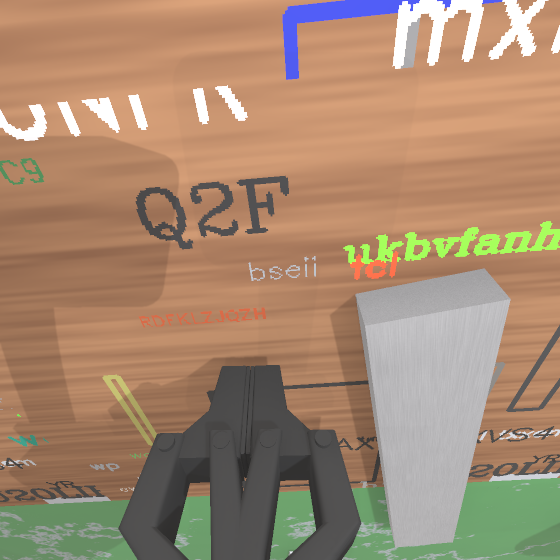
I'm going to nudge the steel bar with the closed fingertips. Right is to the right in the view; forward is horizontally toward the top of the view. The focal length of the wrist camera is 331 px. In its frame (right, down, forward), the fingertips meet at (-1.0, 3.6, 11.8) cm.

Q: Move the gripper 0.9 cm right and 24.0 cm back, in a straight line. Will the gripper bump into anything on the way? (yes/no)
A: no
